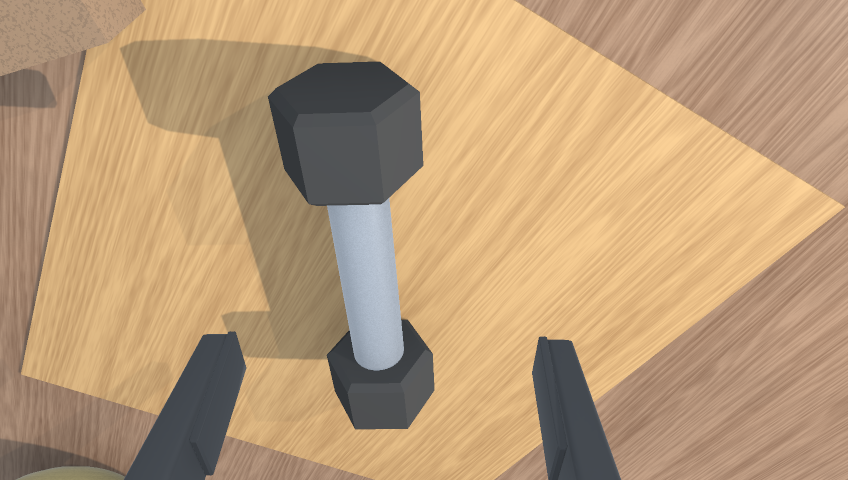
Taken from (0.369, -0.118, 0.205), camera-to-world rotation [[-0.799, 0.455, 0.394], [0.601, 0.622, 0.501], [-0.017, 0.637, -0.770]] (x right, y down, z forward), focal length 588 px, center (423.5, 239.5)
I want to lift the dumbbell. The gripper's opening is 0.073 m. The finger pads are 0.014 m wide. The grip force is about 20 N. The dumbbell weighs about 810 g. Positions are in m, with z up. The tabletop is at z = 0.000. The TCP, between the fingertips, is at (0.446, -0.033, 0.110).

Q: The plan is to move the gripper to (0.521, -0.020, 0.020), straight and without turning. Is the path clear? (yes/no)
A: no
